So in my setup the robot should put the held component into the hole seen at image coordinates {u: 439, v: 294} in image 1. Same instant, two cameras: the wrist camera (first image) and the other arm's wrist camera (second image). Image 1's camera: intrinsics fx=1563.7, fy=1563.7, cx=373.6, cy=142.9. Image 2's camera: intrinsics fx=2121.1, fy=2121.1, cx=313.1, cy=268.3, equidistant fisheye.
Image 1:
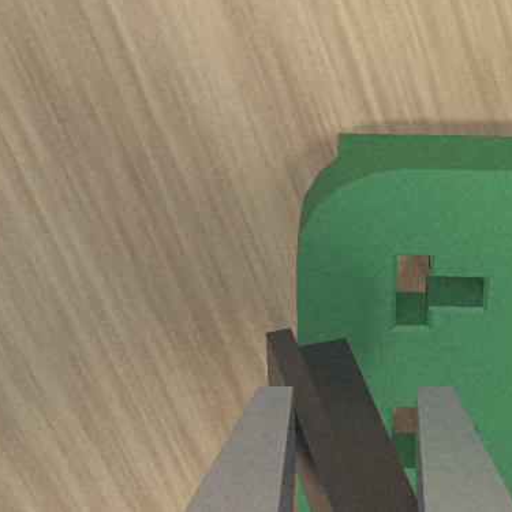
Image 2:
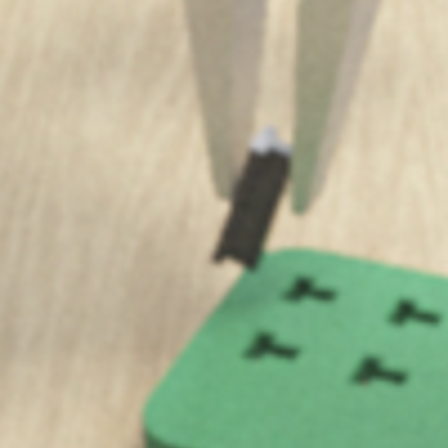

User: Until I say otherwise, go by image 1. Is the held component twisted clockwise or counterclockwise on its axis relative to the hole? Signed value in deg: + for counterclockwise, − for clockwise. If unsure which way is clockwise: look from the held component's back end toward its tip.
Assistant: 1
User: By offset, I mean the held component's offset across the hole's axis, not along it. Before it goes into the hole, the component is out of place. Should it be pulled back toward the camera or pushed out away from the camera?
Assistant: Pulled back
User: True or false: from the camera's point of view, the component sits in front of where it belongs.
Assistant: False
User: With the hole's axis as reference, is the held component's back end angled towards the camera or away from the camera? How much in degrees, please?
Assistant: away, 1°
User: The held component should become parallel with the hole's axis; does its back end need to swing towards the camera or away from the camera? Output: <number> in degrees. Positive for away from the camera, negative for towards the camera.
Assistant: -1
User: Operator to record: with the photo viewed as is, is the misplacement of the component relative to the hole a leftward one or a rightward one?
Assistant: Leftward
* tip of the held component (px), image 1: (306, 356)
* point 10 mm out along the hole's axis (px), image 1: (443, 365)
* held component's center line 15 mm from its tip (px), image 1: (353, 471)
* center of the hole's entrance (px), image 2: (312, 291)
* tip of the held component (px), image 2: (237, 259)
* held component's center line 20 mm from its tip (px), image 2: (271, 164)
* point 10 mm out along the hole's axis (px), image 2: (313, 239)
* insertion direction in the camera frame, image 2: [-0.03, 0.85, 0.53]
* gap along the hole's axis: 5 mm
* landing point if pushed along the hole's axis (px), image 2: (236, 286)
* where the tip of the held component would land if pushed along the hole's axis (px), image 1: (309, 320)
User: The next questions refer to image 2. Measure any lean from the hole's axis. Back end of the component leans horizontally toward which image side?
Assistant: Right
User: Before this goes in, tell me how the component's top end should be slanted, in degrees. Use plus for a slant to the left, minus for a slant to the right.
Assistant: +16°
